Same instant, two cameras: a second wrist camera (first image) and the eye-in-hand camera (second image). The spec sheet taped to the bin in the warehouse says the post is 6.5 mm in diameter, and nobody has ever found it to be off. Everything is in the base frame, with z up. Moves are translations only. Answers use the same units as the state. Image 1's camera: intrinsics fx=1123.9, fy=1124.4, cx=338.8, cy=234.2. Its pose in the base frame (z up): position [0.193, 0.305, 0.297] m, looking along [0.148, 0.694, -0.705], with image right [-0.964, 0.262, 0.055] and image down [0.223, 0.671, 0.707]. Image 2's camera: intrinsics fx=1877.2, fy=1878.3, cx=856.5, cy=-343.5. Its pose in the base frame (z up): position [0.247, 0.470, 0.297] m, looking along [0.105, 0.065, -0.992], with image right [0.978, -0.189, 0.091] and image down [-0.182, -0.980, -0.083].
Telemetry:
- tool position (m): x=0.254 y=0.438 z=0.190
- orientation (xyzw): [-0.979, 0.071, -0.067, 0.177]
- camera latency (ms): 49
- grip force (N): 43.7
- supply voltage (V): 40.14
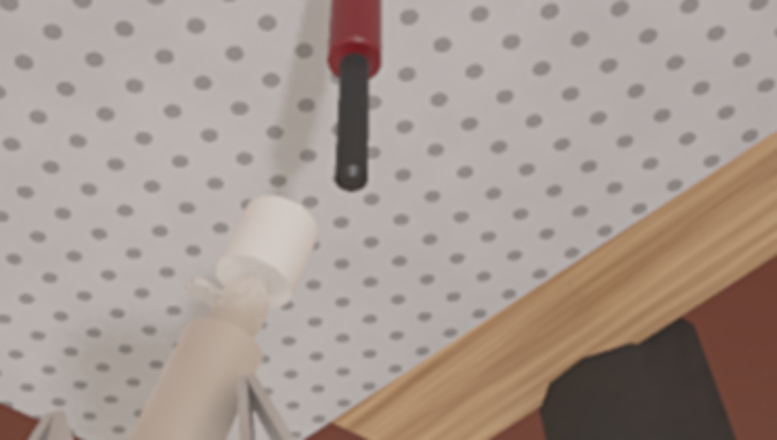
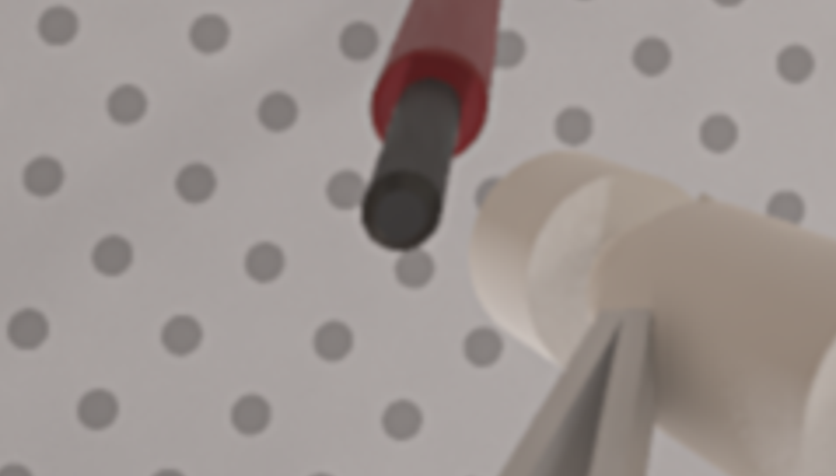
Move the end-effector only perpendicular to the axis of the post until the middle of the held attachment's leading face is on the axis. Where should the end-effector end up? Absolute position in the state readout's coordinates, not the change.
x=0.242 y=0.440 z=0.191
